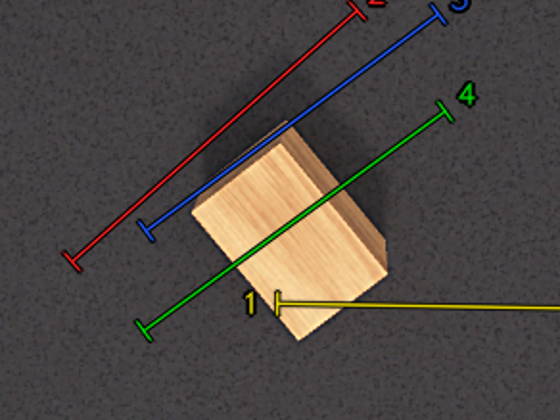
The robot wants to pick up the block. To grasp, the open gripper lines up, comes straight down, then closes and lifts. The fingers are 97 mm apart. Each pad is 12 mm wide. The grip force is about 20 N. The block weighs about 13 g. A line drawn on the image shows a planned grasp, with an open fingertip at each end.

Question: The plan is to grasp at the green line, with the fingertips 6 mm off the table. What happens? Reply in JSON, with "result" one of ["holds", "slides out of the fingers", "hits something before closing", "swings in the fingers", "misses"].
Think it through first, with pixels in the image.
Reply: Open fingertips: (143, 330) and (445, 111)
Way in: clear.
The fingers overlap it by 13 mm from their tips.
Width at the pads: 27 mm
Once gripped, the pads press on it head-on.
Weight: about 13 g
Center of mass: (292, 226), 0 mm horizontally from the middle of where it's gripped
The pads can hold that.
Answer: {"result": "holds"}
